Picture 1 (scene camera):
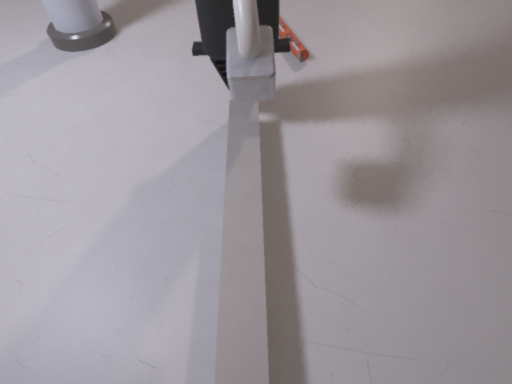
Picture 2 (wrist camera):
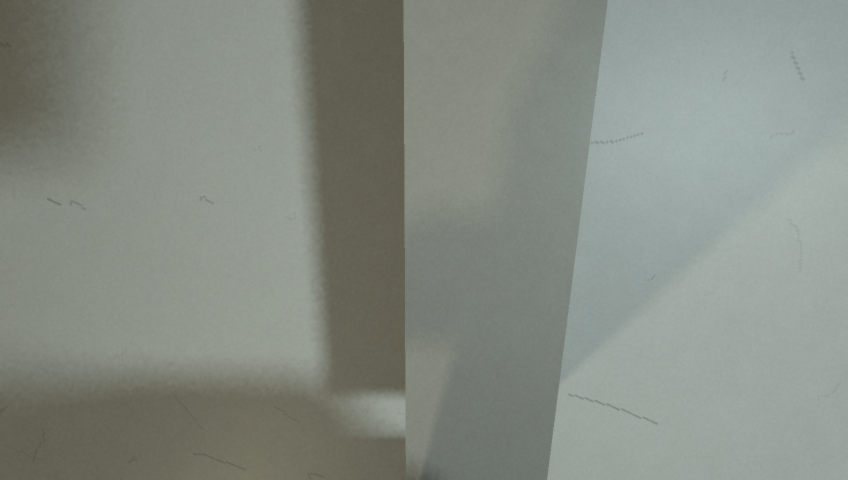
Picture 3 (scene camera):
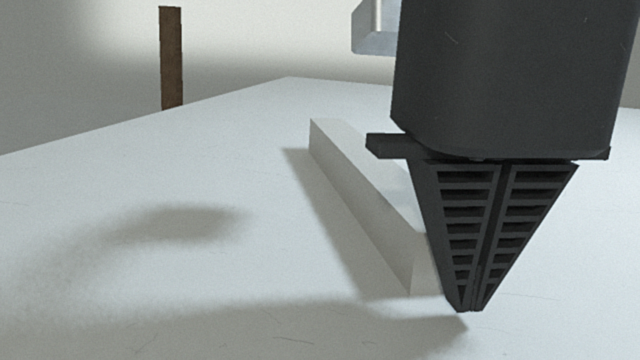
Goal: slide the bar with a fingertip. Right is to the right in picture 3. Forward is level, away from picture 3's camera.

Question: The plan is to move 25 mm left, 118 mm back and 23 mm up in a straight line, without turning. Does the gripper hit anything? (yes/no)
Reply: no
